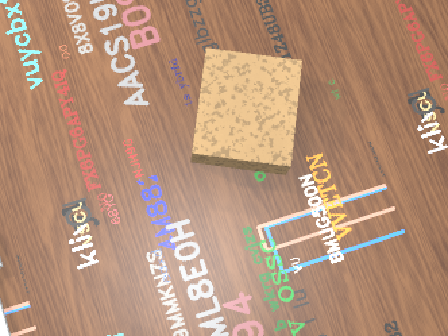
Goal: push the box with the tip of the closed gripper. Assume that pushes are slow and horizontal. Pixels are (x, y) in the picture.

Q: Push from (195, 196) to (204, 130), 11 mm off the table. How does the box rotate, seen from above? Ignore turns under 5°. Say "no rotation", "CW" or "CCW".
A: CW
